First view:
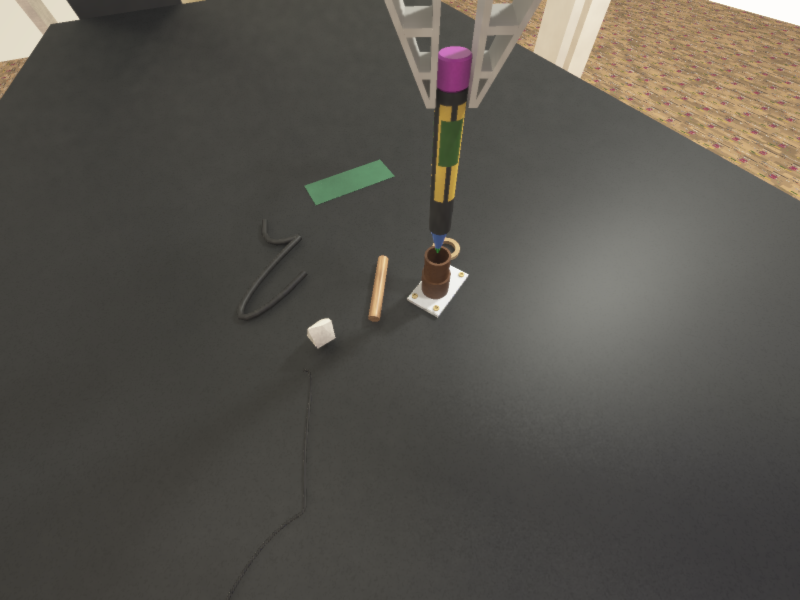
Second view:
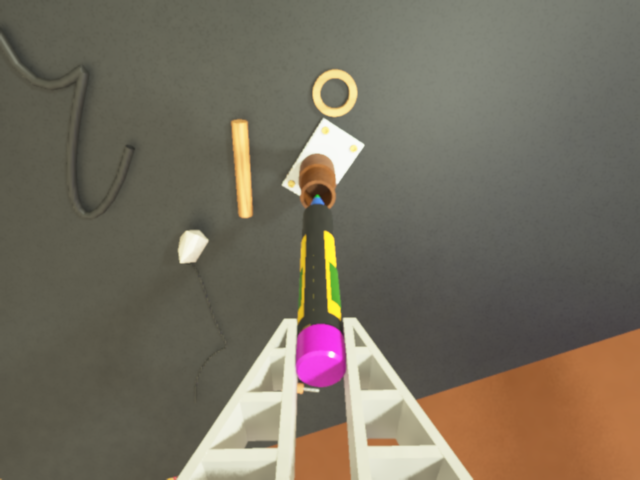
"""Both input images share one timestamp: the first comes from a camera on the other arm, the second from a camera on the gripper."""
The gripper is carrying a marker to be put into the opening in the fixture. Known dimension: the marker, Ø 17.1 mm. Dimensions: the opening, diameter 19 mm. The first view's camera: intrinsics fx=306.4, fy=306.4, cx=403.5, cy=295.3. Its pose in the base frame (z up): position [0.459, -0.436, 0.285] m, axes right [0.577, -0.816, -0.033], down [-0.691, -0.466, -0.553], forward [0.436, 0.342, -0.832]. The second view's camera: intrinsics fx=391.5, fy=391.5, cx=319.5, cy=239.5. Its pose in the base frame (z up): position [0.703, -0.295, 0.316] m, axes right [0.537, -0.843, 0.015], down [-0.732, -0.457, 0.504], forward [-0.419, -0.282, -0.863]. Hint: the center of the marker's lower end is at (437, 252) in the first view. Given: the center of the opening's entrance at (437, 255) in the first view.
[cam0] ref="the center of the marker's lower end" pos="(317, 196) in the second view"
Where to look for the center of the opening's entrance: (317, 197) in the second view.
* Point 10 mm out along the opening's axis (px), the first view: (438, 247)
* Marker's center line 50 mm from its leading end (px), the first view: (441, 206)
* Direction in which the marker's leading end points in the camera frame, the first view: [0.03, 0.55, 0.83]
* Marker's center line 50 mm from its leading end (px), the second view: (318, 234)
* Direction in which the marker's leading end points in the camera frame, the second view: [-0.01, -0.50, 0.86]
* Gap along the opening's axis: 2.2 mm
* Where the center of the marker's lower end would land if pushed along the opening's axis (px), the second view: (317, 194)
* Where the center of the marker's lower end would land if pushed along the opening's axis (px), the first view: (437, 254)

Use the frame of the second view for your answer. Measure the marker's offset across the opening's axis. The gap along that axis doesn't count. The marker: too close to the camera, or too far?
Too close

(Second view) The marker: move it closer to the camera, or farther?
Farther

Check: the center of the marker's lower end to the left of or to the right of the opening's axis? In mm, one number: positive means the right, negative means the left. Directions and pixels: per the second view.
-0.4

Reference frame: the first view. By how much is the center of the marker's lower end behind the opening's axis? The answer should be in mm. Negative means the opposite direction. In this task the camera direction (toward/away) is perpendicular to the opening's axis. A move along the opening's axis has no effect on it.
1.5

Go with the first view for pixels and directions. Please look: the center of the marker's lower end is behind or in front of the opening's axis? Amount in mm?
Behind, 1.5 mm
